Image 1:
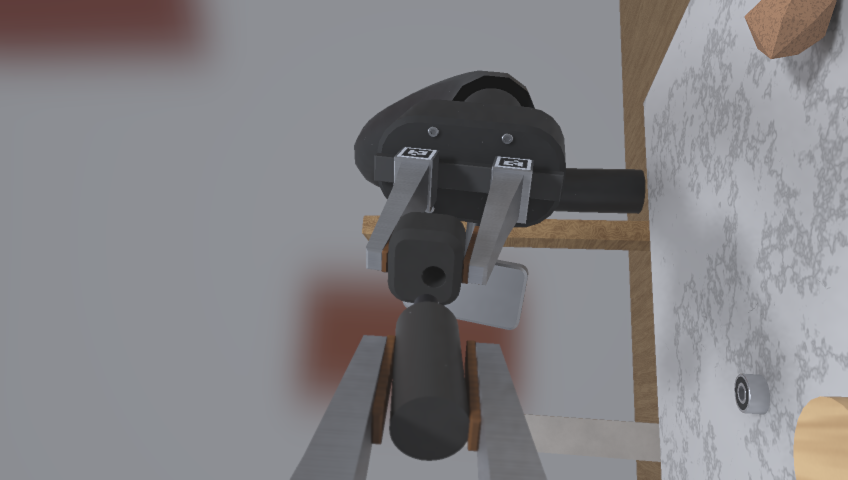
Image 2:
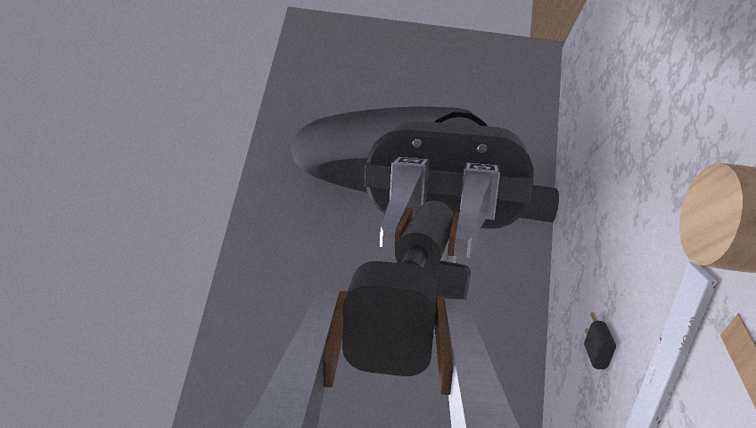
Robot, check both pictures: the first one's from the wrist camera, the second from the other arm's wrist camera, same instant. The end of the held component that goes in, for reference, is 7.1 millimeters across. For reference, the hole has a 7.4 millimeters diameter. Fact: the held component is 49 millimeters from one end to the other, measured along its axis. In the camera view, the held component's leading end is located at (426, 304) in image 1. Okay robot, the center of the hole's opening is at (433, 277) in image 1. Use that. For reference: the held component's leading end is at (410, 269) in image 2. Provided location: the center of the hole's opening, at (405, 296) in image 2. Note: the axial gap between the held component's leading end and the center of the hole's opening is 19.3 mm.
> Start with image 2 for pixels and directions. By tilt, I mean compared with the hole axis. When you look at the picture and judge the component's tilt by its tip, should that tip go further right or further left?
The tip should go further right.

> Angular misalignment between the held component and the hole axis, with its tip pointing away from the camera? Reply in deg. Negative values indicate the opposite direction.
-1.4

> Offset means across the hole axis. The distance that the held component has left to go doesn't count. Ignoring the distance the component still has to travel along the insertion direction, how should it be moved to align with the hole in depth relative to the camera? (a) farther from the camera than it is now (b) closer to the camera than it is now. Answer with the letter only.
b
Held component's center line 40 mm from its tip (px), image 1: (429, 398)
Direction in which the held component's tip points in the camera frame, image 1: [-0.01, -0.39, 0.92]
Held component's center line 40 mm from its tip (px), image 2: (431, 227)
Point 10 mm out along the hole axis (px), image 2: (408, 279)
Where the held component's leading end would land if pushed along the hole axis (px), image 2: (405, 301)
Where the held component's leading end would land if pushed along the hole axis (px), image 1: (434, 272)
